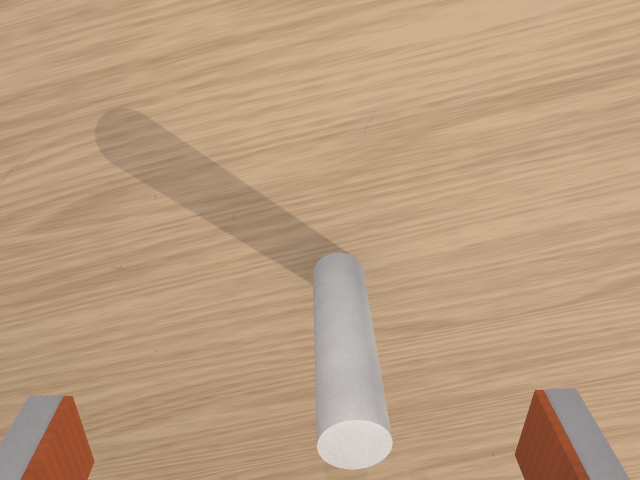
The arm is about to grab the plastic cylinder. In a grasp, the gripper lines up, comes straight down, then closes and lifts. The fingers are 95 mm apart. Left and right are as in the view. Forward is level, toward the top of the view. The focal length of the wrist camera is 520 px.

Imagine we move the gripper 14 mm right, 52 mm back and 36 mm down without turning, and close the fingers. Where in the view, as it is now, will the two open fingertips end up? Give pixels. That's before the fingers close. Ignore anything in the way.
(206, 444) and (495, 439)

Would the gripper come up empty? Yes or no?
No
